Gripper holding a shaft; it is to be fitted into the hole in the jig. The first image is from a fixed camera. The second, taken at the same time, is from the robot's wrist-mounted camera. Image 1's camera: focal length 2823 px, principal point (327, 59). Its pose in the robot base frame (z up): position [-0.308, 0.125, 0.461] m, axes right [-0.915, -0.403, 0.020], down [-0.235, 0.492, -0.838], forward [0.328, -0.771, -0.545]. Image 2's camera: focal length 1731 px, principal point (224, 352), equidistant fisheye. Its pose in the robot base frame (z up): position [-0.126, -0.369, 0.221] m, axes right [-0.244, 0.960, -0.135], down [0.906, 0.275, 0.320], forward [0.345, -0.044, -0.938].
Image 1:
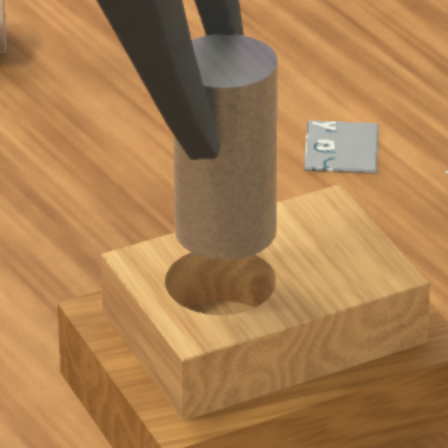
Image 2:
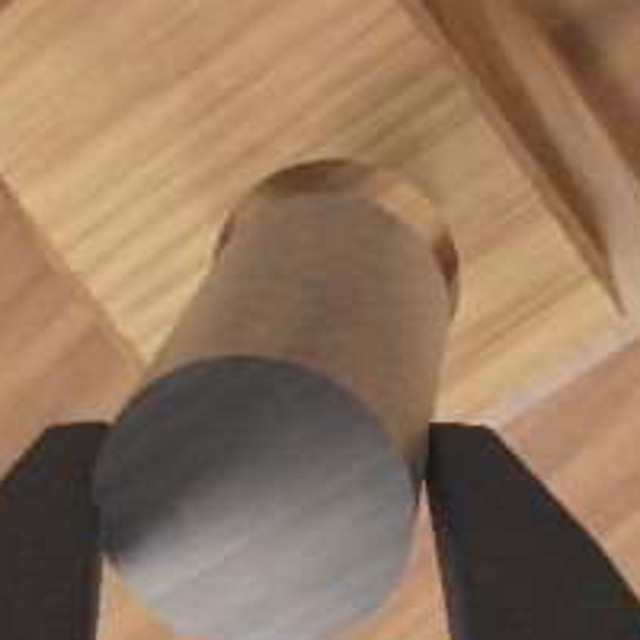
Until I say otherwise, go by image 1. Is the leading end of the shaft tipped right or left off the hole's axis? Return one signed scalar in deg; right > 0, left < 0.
0
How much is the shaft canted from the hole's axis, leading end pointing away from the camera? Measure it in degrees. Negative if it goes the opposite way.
-2
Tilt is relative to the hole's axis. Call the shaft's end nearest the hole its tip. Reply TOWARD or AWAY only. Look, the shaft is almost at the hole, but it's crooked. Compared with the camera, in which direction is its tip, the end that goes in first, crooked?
TOWARD
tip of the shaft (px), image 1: (225, 230)
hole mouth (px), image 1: (220, 280)
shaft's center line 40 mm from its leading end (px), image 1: (224, 88)
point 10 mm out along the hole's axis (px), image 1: (220, 247)
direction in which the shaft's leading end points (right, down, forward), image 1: [-0.01, 0.86, 0.51]
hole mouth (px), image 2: (335, 281)
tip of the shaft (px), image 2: (327, 312)
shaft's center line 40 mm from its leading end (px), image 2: (266, 470)
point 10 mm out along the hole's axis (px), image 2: (328, 308)
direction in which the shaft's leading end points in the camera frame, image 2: [0.18, -0.33, 0.93]
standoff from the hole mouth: 15.6 mm
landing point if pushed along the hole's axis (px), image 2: (339, 269)
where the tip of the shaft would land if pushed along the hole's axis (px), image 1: (225, 282)
